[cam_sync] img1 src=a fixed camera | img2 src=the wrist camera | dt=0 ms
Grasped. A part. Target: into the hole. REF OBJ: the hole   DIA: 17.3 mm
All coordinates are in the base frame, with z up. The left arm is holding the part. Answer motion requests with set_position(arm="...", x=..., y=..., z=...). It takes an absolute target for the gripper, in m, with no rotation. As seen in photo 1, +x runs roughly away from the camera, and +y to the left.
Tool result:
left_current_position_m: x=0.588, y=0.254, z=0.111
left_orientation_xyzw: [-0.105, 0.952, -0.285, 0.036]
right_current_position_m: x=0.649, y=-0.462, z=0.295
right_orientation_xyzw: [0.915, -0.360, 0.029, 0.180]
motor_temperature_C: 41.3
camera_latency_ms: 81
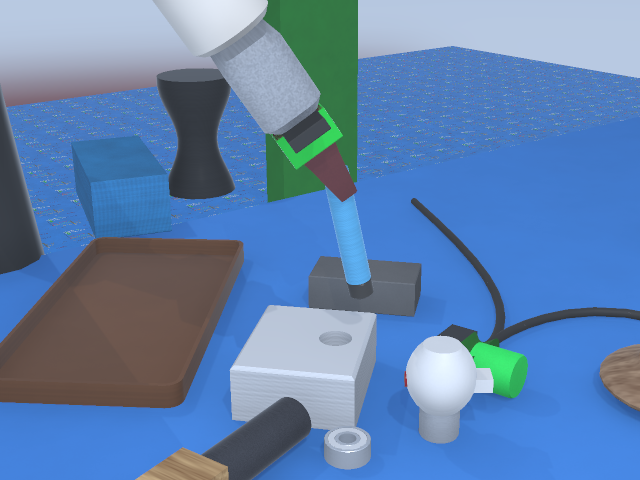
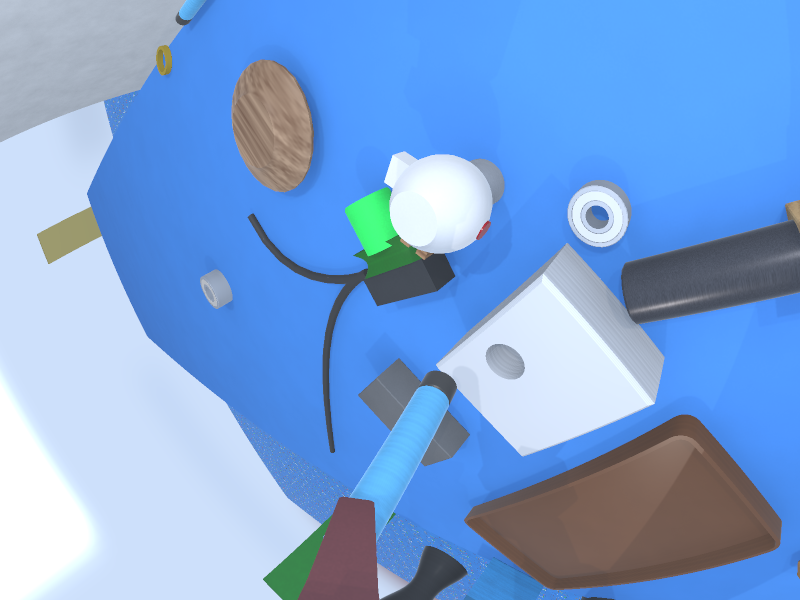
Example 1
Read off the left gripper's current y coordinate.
0.254

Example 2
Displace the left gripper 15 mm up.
set_position(arm="left", x=0.588, y=0.254, z=0.126)
